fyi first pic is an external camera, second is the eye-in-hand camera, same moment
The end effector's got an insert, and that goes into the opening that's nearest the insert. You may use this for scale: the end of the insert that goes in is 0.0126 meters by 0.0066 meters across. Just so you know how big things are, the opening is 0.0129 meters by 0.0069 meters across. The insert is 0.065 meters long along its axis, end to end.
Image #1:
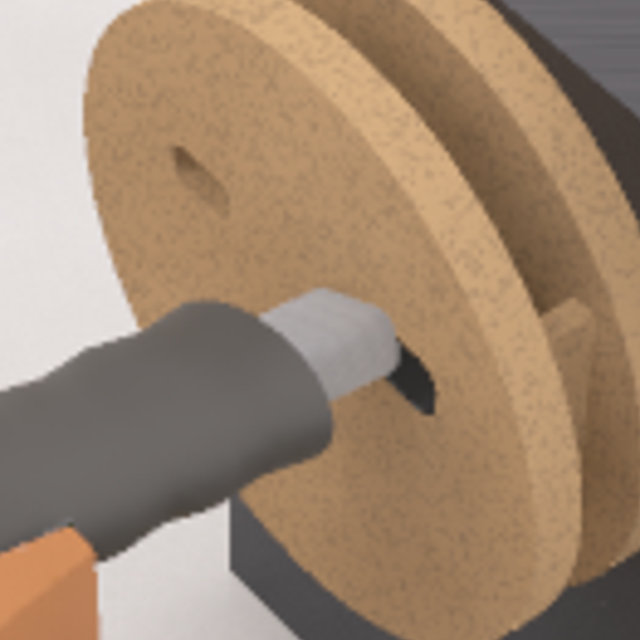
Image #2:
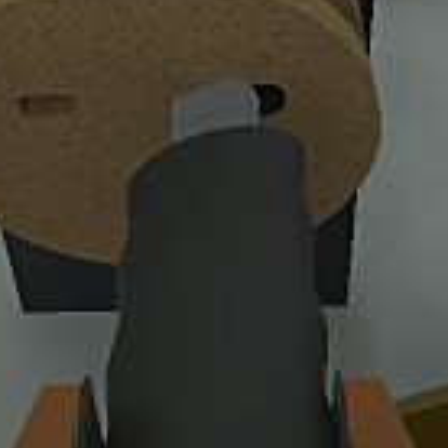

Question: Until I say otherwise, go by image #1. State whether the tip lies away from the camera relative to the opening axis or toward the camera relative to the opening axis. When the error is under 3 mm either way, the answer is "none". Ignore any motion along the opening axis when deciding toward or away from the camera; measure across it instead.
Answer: none
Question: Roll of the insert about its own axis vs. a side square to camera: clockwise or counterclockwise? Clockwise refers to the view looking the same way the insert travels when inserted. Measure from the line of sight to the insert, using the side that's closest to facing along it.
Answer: clockwise
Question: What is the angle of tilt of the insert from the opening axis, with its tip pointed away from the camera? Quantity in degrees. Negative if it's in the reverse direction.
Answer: 6
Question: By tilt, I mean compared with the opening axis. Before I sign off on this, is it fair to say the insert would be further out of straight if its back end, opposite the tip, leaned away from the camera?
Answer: No
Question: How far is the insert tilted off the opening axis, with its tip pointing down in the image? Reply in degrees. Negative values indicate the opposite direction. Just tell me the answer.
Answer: 4
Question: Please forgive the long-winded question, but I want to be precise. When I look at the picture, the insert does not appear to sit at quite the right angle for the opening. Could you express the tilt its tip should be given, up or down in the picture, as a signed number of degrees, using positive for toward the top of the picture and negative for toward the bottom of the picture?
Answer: +4°
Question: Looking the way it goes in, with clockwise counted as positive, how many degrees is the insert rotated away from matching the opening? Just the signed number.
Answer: -25
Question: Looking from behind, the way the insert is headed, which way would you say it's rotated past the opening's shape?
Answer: Counterclockwise.
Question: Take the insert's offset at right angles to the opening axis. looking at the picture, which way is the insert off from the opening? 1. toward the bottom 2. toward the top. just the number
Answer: 2
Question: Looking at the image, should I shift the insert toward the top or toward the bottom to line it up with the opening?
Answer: Shift it toward the bottom of the image.
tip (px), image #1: [357, 328]
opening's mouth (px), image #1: [390, 358]
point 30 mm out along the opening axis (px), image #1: [139, 510]
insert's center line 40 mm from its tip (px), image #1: [17, 490]
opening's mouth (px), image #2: [240, 100]
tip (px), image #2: [214, 100]
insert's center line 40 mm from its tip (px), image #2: [215, 392]
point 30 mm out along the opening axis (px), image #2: [248, 316]
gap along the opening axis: 1 mm
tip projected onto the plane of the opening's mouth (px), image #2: [214, 94]
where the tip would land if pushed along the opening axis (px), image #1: [365, 323]
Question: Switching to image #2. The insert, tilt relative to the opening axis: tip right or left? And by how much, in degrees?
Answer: 0 degrees
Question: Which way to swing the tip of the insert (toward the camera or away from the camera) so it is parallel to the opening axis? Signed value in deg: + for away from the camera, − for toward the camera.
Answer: -8
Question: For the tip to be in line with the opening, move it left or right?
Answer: right
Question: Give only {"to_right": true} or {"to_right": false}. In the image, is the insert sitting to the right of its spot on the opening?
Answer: {"to_right": false}
